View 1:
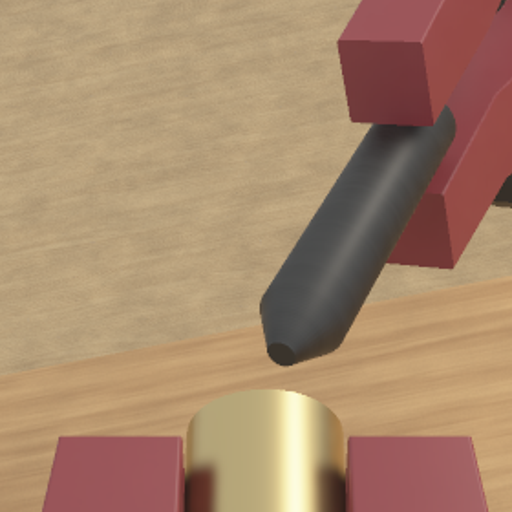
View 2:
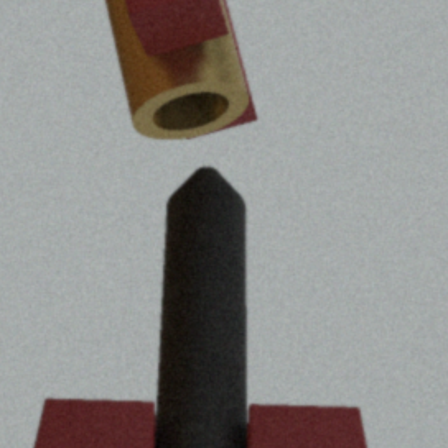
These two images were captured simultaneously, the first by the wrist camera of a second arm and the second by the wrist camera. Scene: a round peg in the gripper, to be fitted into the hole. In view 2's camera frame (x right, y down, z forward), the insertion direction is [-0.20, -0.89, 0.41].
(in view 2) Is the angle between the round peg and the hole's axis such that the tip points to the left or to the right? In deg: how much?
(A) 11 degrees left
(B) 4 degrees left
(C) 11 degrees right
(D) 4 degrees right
C
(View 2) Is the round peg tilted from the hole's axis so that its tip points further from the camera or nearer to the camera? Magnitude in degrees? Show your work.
If it were straight, the round peg would be seen about 67° from end-on
It's seen about 46° from end-on
Its back end leans 67 - 46 = 21° nearer to the camera, so its tip points further from the camera
Final answer: 21 degrees further
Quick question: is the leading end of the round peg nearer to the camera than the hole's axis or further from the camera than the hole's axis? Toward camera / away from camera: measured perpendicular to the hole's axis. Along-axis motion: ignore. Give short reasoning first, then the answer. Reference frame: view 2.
View 2: tip at (206,174), hole at (190,111)
View 1: tip at (281,354), hole at (265,436)
Let g be the gap along the axis, d the offset away from view 2's camera, and s the offset to the right in view 2
s ≈ 0.1 mm
In view 2 it looks 7.0 mm out along the axis: 0.9 g + 0.44 d = 7.0
In view 1 it looks 1.4 mm across the axis (right is positive): -1.0 d - 0.08 s = 1.4
Solving: g = 8.5 mm, d = -1.4 mm
Final answer: Nearer
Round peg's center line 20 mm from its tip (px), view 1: (357,226)
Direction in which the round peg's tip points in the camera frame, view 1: [-0.38, 0.52, -0.76]
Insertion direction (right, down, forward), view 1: [0.00, 0.69, -0.72]
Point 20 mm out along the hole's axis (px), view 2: (231,277)
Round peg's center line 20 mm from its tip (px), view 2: (203,320)
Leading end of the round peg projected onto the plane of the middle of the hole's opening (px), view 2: (190,106)
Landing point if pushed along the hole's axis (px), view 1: (282,435)
